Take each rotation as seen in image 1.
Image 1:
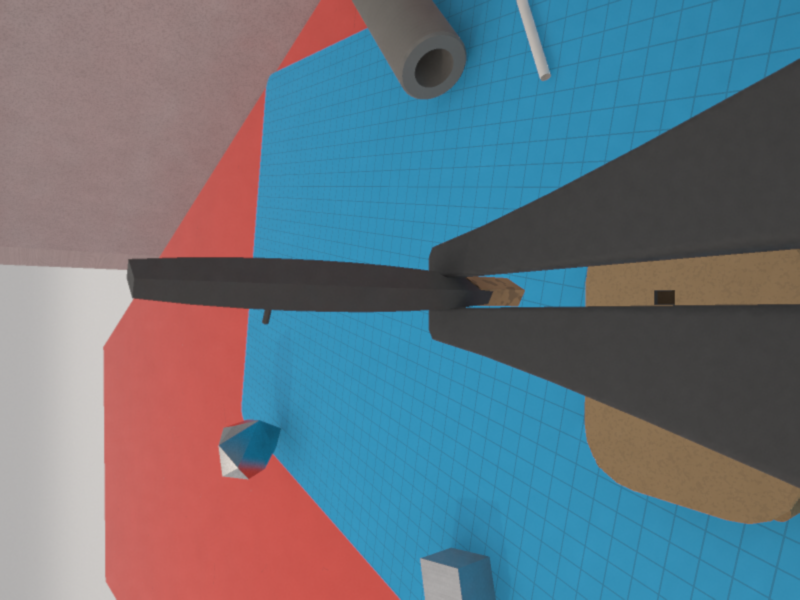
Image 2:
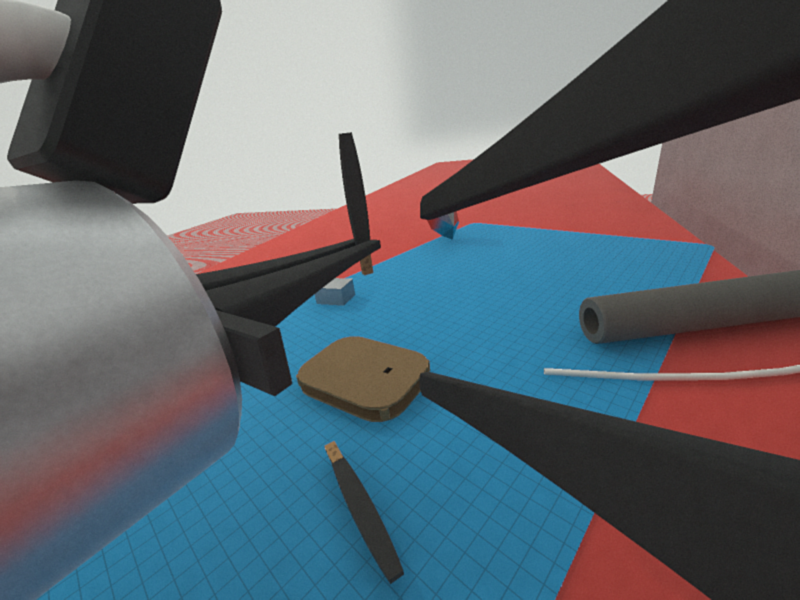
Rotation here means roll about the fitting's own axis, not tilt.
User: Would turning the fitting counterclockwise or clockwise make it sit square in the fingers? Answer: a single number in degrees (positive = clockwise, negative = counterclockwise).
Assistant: -30

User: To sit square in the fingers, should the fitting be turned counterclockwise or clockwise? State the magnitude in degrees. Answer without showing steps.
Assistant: Counterclockwise, 30°
